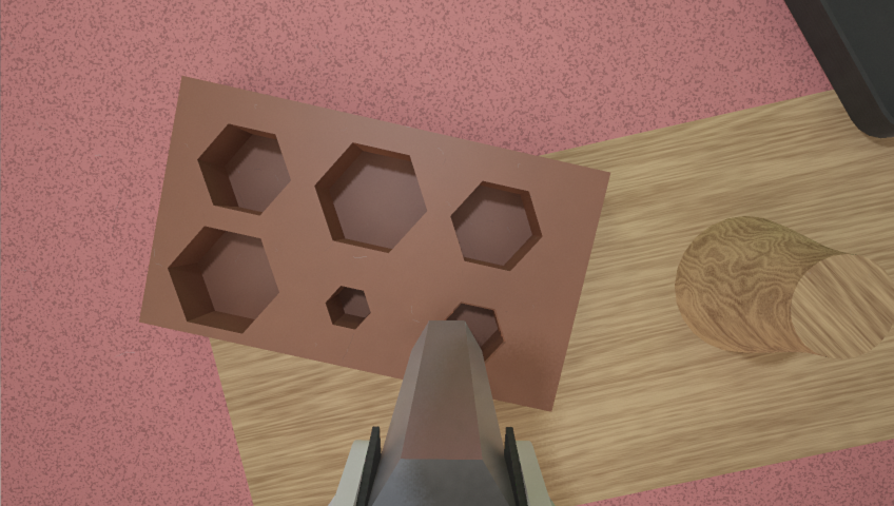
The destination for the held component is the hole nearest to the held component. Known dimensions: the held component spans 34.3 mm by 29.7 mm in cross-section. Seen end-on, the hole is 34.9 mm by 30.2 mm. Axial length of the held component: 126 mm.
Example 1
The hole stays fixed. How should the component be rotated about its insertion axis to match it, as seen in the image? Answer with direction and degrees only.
clockwise 12 degrees
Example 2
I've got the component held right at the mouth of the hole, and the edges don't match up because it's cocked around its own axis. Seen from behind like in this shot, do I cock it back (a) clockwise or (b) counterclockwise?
a
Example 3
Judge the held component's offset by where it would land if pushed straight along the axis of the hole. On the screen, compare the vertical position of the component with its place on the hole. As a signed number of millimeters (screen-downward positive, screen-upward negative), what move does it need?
-3.4 mm
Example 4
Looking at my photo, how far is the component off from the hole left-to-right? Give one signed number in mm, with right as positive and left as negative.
-13.0 mm
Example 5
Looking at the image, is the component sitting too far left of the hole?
Yes
